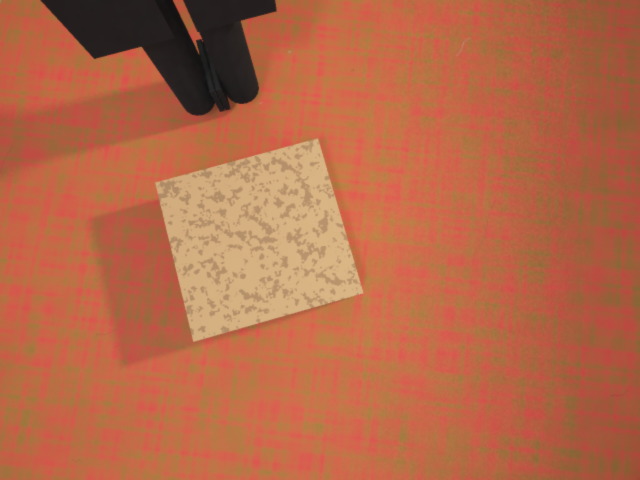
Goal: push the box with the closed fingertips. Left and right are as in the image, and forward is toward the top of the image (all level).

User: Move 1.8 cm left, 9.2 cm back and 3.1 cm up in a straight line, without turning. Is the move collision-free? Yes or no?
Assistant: No
